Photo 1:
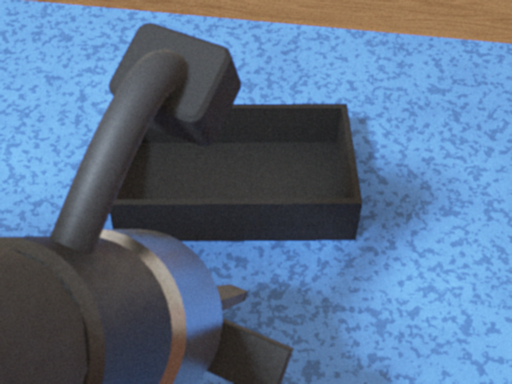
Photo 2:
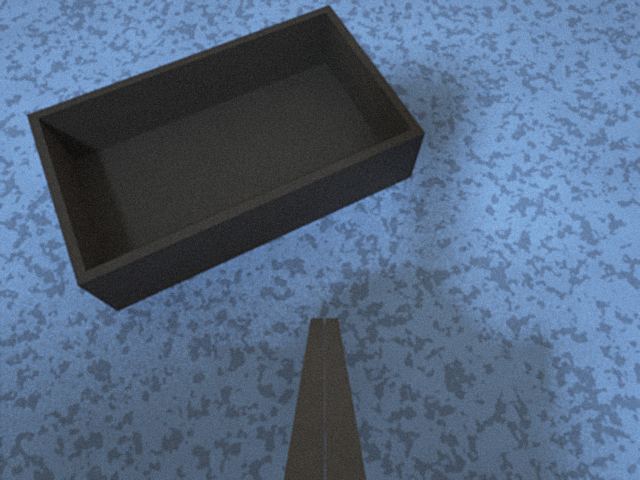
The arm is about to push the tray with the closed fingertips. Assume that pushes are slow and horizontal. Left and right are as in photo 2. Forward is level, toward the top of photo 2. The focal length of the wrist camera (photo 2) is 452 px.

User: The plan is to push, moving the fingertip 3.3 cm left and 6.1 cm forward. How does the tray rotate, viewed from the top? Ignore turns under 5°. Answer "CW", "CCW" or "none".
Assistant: none
